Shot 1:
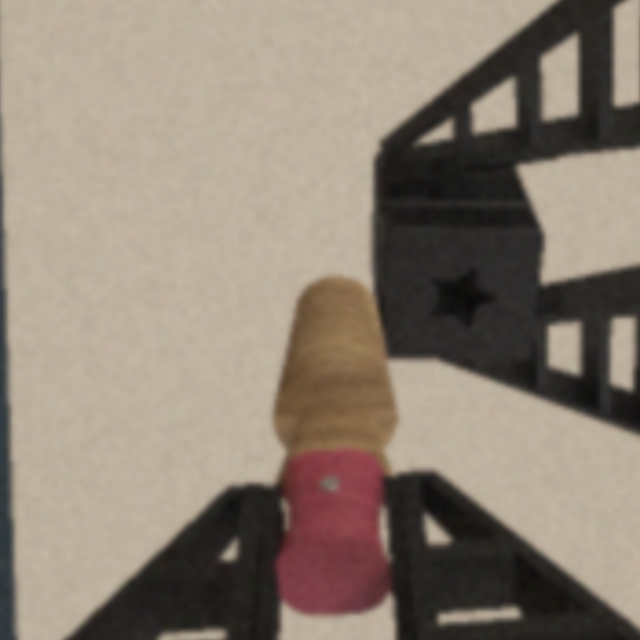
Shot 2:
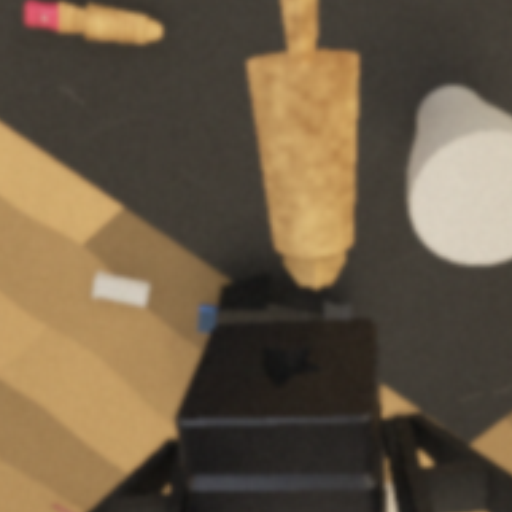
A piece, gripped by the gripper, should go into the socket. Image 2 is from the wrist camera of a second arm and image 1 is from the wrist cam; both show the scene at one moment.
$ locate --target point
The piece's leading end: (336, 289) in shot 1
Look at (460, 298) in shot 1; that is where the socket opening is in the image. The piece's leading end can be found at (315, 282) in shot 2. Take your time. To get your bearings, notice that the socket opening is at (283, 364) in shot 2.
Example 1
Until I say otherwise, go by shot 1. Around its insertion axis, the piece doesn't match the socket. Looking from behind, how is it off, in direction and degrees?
Counter-clockwise by 6°

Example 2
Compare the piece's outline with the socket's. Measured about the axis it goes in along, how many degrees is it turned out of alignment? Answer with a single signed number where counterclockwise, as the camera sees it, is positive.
+6 degrees

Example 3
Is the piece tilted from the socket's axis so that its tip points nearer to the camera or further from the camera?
further

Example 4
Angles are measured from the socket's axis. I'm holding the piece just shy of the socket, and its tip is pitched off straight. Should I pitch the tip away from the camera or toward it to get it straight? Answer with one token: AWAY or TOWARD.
TOWARD

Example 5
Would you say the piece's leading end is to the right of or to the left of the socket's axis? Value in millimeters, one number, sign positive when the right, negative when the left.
-16

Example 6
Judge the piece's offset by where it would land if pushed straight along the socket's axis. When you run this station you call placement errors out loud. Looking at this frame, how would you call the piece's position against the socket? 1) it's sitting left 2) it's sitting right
1

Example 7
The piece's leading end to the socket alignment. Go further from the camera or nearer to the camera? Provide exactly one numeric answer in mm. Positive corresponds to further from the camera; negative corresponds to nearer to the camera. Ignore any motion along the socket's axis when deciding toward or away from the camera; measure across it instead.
5

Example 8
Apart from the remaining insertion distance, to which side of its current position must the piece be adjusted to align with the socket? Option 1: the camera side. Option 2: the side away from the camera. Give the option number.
2

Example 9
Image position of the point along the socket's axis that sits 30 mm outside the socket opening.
(492, 436)

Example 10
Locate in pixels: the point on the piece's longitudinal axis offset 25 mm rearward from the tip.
(335, 396)

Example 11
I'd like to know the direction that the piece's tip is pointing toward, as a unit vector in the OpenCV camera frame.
[0.00, -0.43, 0.90]

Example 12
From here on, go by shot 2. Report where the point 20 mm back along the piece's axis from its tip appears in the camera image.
(307, 135)

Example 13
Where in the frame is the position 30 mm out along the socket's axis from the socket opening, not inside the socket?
(252, 105)

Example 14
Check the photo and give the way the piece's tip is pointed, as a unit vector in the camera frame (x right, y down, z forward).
[0.06, 0.93, 0.37]

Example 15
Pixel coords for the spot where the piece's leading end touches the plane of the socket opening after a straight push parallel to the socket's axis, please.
(317, 296)

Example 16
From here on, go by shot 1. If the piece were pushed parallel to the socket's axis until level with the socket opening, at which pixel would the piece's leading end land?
(336, 281)

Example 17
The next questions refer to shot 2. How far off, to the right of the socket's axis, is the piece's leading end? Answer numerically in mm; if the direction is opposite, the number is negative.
5
